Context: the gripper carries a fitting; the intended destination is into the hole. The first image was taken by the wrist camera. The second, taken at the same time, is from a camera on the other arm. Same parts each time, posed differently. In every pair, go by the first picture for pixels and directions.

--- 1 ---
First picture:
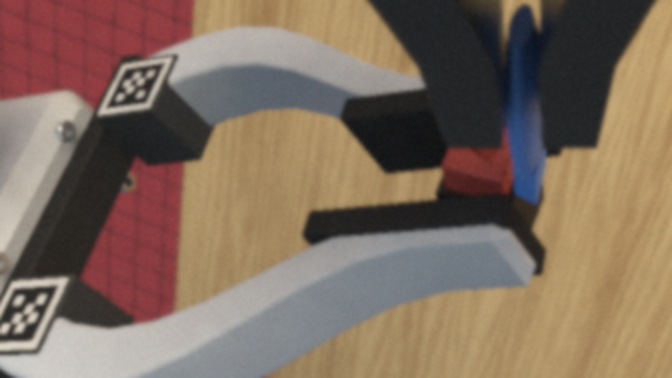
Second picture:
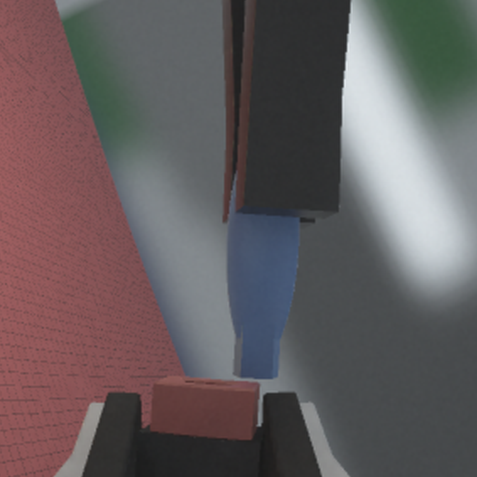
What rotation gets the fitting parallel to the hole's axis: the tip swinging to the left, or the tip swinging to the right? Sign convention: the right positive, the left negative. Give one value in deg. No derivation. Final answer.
0

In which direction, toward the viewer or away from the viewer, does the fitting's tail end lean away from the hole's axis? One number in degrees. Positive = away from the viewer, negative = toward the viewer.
0
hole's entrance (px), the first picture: (486, 136)
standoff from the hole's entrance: 0 mm

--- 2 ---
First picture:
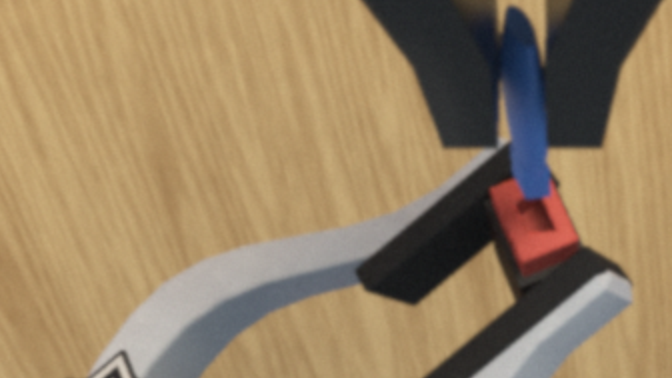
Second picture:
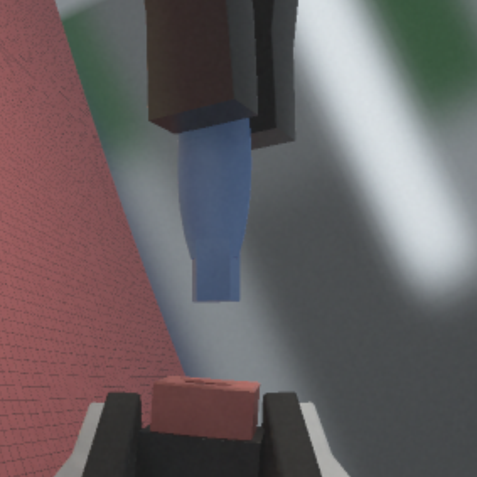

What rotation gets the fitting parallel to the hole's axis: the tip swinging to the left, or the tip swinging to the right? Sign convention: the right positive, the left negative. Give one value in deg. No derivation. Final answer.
2

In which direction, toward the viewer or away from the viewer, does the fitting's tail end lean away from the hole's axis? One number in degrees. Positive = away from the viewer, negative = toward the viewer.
5
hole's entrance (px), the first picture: (533, 212)
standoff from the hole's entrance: 14 mm
